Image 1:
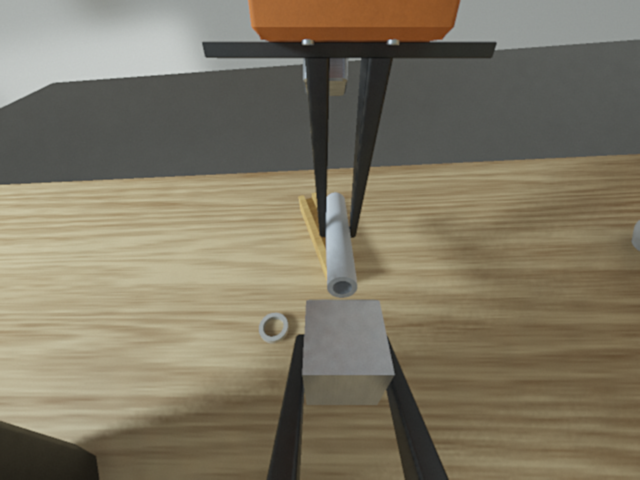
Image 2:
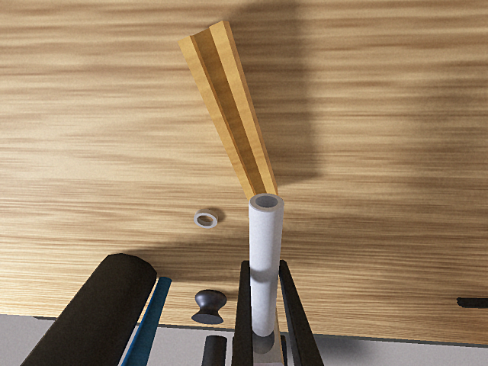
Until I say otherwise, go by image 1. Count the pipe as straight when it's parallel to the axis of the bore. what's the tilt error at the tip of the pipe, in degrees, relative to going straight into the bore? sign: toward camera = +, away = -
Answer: +7°
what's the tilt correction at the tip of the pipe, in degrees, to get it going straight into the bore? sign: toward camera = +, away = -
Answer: -7°
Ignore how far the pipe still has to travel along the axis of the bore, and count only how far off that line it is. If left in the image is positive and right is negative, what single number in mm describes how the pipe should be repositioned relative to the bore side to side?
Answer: +1.2 mm
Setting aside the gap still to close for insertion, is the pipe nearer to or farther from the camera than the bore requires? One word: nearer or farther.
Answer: farther
